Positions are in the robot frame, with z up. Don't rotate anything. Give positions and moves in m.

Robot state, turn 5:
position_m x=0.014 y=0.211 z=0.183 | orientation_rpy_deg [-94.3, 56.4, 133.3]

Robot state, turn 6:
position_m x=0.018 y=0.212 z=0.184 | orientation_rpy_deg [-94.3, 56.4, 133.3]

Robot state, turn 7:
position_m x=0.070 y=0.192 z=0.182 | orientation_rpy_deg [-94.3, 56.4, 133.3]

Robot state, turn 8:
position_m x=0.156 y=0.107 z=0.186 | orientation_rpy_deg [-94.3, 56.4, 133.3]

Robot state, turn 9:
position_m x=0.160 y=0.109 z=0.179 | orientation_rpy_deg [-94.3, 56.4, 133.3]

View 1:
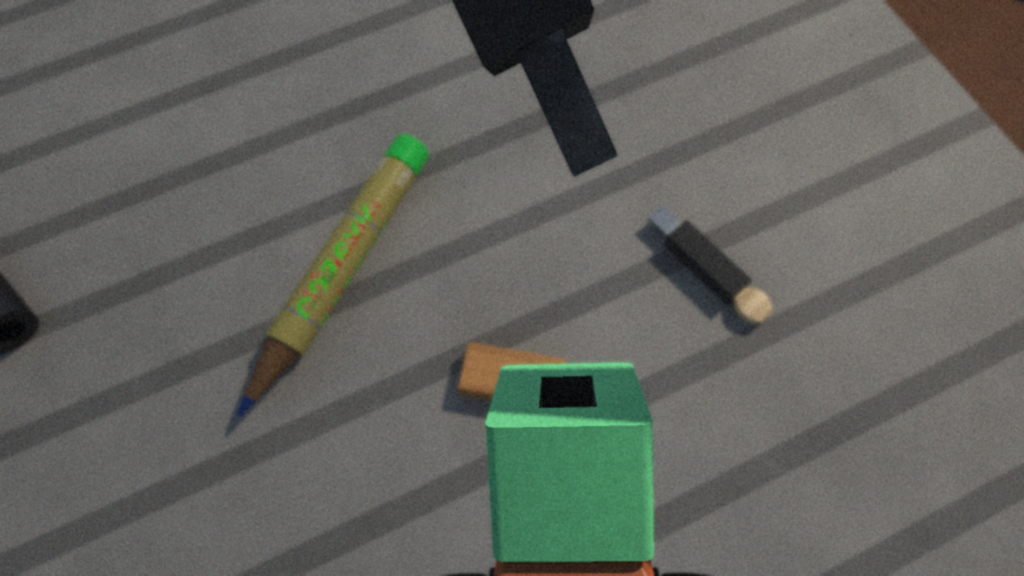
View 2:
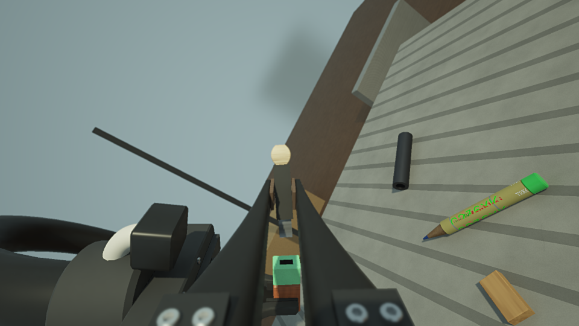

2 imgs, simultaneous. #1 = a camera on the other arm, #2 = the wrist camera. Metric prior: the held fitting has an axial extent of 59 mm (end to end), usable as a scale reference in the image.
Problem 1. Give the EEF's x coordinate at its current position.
0.160
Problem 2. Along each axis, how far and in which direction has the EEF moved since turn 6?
x=0.142 y=-0.103 z=-0.005
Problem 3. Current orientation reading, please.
[-94.3, 56.4, 133.3]
